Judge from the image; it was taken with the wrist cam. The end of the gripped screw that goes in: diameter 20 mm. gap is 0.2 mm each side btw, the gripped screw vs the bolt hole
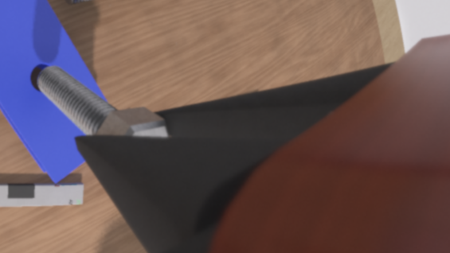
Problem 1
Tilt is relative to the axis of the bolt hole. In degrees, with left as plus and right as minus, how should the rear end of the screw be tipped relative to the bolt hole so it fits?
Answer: +8°

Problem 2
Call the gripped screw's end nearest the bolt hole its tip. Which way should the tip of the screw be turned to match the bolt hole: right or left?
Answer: Right

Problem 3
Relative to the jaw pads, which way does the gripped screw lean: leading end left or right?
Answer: Left

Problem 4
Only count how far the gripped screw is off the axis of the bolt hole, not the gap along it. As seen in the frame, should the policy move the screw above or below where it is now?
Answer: Above

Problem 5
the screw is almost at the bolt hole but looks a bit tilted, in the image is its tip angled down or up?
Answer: its tip is angled up.

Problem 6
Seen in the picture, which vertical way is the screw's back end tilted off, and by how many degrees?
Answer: Down, 20°
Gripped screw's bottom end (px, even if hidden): (50, 79)
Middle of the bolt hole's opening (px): (44, 77)
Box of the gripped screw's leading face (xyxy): [38, 66, 63, 92]
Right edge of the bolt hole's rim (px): (58, 78)
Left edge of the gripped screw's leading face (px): (38, 79)
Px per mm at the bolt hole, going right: 1.4
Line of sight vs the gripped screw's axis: 30°

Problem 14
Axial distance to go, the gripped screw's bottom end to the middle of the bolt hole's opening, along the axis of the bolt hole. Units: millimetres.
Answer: Hard to tell when looking along the axis: probably 6 to 31 mm. A look from the side would help.
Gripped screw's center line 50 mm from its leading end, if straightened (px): (76, 77)
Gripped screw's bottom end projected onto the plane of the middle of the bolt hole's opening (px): (45, 79)
